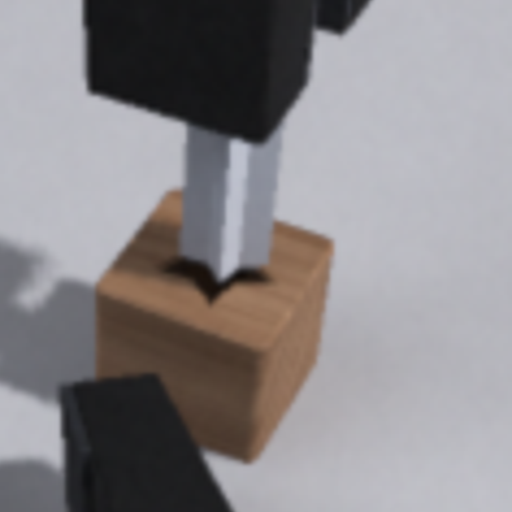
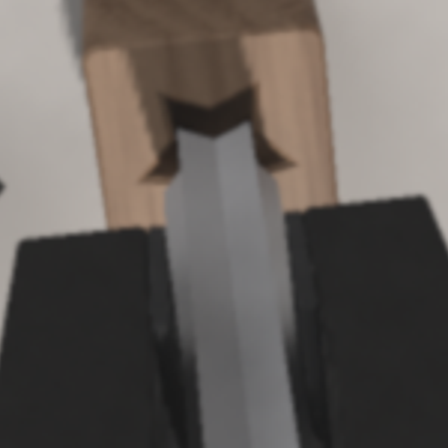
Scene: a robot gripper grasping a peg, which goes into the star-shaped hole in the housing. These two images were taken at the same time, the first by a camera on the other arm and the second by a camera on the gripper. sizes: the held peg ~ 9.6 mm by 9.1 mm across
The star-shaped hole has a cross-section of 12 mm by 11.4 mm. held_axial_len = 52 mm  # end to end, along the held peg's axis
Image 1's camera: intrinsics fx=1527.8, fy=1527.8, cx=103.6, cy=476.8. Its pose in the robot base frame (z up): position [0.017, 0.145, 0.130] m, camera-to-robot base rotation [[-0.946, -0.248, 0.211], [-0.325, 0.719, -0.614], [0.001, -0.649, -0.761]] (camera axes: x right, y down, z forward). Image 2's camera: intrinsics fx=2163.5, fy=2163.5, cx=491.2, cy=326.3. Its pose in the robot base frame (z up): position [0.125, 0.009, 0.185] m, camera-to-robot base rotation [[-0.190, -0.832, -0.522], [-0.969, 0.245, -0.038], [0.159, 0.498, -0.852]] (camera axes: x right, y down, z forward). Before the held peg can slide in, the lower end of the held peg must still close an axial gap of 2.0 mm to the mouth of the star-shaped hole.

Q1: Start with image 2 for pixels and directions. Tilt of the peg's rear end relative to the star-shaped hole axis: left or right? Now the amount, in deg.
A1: 0.0°
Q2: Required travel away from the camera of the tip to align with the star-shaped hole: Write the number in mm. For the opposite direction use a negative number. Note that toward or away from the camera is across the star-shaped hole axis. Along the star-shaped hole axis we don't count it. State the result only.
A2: -0.9
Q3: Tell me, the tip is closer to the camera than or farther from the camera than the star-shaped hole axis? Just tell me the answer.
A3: farther
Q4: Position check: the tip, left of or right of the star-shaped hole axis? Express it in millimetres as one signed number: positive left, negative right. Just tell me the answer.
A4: 0.0
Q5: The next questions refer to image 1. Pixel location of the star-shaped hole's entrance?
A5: [216, 262]
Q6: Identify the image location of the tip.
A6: [225, 251]
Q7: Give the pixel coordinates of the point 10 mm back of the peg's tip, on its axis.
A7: [231, 177]
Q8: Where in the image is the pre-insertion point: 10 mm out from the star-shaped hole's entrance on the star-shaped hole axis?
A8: [222, 189]
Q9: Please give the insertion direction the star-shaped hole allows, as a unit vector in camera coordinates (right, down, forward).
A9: [0.00, 0.65, 0.76]
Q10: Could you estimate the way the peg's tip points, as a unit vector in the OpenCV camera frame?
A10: [0.00, 0.65, 0.76]
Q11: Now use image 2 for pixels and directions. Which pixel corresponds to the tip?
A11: [218, 169]
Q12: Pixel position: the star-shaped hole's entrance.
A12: [215, 149]
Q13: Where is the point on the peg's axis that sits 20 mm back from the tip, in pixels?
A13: [232, 284]
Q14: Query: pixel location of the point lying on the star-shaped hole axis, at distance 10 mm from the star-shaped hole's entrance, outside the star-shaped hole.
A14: [222, 203]
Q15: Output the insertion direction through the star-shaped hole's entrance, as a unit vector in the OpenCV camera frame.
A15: [-0.16, -0.50, 0.85]
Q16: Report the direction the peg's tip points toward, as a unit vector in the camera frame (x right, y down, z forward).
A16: [-0.16, -0.50, 0.85]
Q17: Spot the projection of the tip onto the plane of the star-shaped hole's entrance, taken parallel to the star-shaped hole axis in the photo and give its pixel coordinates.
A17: [217, 159]
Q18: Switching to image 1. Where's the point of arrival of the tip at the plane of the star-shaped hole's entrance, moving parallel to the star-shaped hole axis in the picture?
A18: [224, 264]
